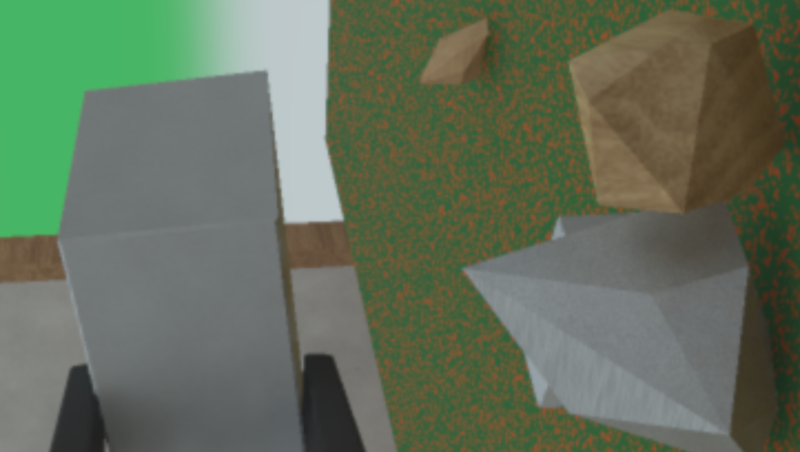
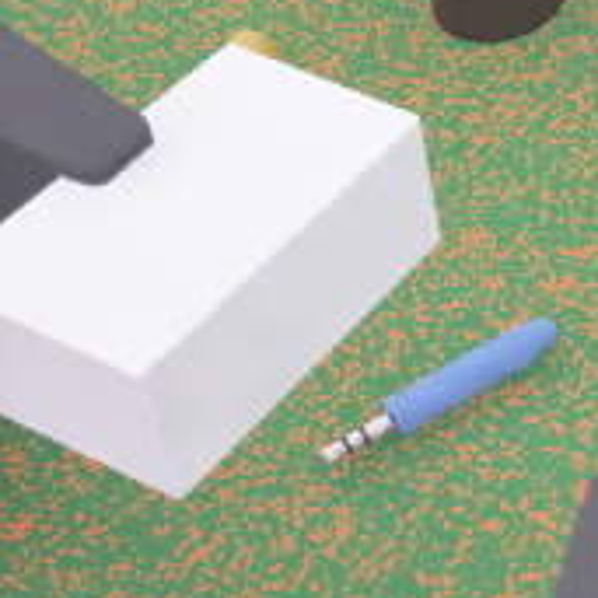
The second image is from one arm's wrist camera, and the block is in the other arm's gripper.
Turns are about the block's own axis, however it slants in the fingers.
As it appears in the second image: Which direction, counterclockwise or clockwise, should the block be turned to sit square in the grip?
counterclockwise
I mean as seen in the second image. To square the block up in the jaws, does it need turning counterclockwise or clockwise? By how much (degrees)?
counterclockwise, 6°
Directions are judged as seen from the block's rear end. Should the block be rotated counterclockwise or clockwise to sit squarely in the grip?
clockwise
